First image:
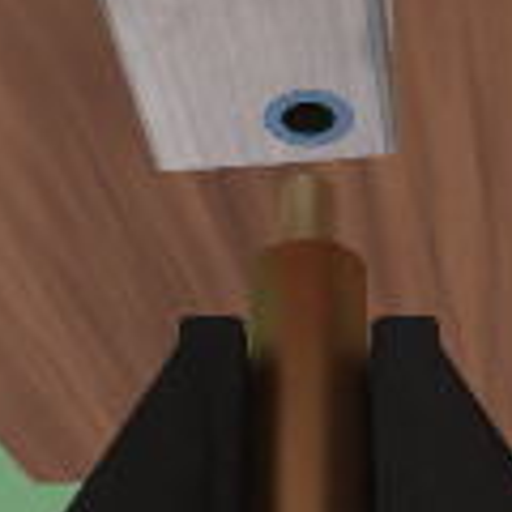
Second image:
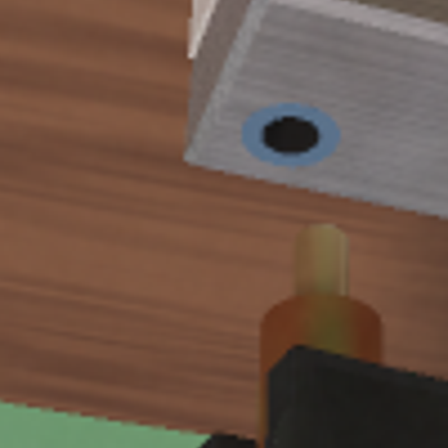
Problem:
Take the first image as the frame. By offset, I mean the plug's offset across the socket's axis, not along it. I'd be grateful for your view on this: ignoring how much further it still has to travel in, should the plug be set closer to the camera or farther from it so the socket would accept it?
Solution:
farther
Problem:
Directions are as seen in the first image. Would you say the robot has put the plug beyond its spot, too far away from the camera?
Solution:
No
